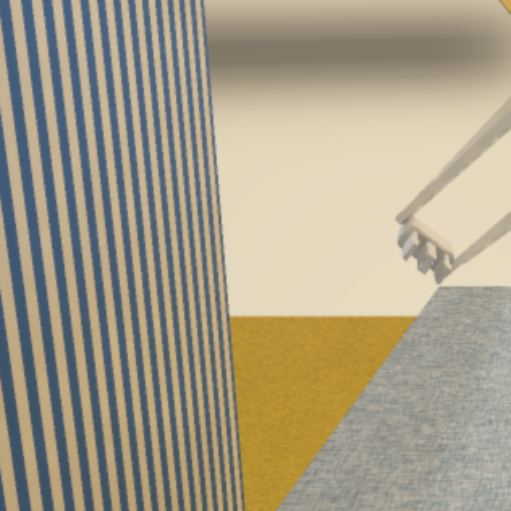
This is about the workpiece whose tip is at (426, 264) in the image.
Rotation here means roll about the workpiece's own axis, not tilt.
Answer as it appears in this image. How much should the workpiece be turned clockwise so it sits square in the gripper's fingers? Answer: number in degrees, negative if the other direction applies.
12.3

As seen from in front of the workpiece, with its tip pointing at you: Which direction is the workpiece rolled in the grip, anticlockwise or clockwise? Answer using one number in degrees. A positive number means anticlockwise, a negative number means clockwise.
12.3
